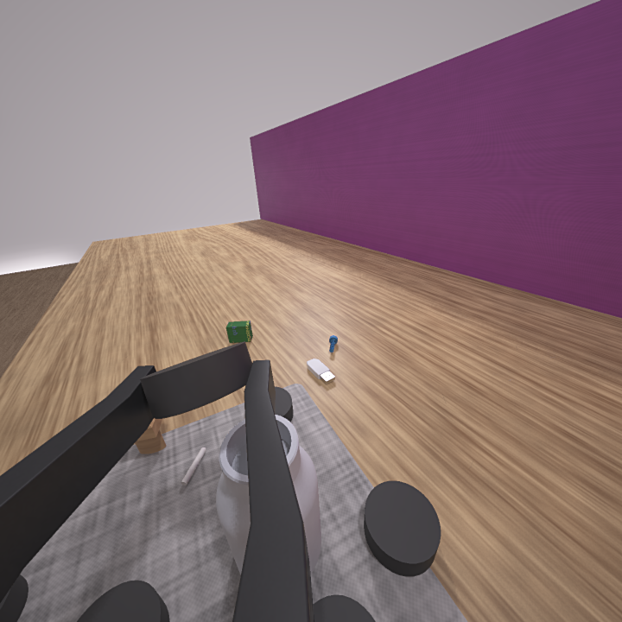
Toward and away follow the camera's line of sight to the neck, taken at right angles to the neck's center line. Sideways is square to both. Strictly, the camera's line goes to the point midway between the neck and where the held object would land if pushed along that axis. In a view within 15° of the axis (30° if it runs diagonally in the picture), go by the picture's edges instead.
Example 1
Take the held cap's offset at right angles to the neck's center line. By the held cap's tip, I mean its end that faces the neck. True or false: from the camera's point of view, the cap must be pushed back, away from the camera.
False

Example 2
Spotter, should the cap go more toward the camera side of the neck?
Yes

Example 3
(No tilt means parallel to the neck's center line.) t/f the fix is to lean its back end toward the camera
true

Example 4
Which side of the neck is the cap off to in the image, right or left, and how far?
Left, 16.0 mm

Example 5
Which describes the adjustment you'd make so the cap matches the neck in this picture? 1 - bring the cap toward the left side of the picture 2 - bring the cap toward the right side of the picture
2

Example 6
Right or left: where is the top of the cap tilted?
left

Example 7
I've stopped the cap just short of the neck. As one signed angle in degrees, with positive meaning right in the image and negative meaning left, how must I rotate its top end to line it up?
4°

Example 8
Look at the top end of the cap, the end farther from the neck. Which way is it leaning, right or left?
Left
